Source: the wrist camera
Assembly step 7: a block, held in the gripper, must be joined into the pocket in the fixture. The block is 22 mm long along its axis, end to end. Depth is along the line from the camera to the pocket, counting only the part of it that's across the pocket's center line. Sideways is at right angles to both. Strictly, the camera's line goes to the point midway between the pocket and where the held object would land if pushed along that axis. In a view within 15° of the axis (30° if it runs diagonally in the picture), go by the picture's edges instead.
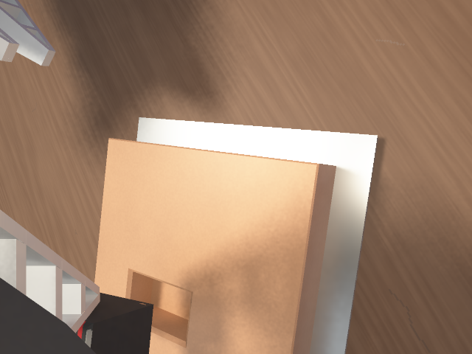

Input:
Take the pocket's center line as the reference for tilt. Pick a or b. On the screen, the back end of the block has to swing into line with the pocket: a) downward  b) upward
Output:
a
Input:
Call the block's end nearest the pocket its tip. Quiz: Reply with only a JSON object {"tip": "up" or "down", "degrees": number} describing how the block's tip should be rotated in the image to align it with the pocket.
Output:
{"tip": "up", "degrees": 6.6}
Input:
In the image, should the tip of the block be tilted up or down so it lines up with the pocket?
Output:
up
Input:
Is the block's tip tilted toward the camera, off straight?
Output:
No.
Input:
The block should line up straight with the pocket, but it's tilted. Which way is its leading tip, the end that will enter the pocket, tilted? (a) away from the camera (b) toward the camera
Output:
a
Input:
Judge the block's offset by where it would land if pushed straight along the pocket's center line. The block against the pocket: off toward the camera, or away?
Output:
toward the camera
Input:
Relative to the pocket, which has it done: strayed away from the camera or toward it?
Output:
toward
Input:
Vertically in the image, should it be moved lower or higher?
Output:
Lower
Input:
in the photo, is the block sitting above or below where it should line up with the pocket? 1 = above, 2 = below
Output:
1
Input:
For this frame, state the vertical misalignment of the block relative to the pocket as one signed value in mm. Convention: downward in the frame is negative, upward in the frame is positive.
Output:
+1 mm
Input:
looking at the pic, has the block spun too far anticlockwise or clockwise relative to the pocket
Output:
anticlockwise
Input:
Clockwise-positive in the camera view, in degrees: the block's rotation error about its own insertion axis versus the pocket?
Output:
-7.9°
